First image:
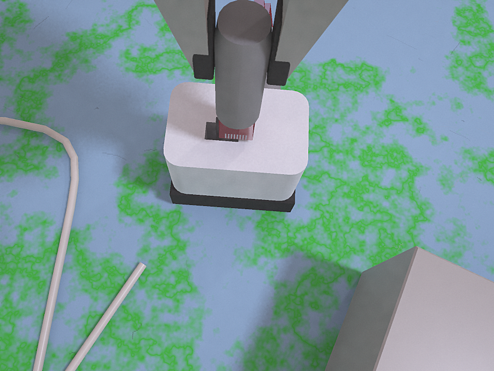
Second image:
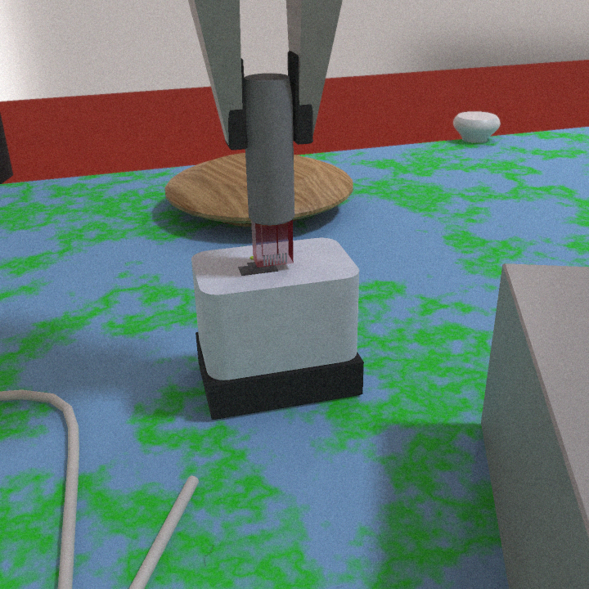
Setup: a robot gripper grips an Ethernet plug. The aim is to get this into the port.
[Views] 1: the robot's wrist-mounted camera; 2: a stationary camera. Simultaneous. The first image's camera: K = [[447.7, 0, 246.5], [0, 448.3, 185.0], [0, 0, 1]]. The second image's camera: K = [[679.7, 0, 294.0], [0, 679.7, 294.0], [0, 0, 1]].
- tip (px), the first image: [236, 130]
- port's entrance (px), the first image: [222, 131]
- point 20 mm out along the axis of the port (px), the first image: [222, 103]
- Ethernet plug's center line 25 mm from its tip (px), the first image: [239, 93]
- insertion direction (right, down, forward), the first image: [-0.06, 0.33, 0.94]
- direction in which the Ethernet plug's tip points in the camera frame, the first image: [-0.06, 0.33, 0.94]
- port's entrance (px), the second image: [258, 269]
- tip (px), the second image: [273, 261]
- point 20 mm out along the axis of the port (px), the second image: [255, 209]
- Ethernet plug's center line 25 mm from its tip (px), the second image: [270, 185]
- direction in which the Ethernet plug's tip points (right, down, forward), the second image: [0.02, 0.89, 0.46]
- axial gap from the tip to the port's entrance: 2.0 mm
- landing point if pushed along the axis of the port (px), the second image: [273, 267]
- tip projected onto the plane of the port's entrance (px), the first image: [236, 133]
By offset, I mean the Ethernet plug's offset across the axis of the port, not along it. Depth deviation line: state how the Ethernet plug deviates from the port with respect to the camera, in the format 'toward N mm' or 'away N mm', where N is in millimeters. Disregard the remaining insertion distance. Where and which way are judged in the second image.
away 0.8 mm
